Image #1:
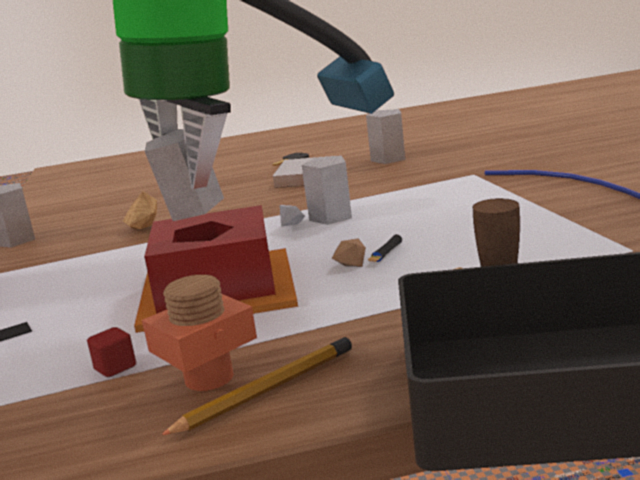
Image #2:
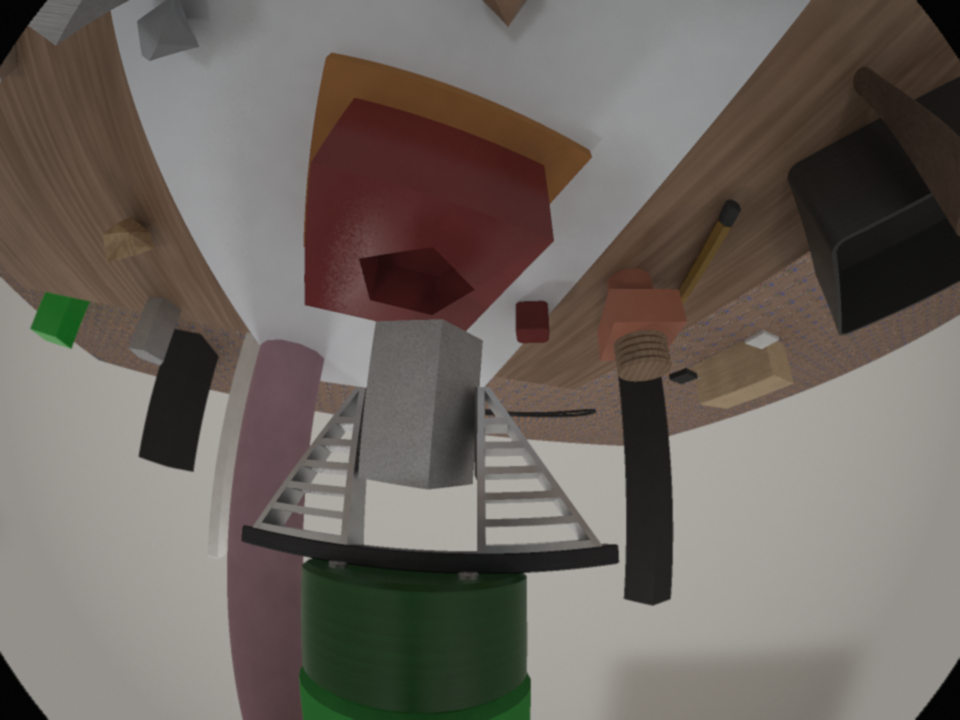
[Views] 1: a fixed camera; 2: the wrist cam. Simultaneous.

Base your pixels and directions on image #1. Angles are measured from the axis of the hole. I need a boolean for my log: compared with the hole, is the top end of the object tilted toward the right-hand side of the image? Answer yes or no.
no
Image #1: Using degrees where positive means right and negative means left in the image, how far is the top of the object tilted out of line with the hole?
-10°
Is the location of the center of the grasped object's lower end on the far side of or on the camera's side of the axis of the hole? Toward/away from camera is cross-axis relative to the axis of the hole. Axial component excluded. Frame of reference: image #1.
camera's side
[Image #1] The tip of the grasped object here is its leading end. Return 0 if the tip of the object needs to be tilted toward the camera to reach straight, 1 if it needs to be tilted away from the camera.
0
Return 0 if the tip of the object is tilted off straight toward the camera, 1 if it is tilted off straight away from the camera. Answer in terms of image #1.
1
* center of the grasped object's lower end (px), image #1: (195, 207)
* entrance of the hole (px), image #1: (200, 232)
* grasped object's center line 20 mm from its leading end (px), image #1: (185, 180)
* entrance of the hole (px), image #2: (413, 284)
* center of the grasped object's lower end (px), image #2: (426, 335)
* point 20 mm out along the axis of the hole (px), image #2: (405, 332)
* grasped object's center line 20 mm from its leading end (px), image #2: (420, 392)
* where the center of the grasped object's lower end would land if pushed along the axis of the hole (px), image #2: (432, 288)
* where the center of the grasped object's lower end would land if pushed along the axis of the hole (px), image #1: (201, 235)
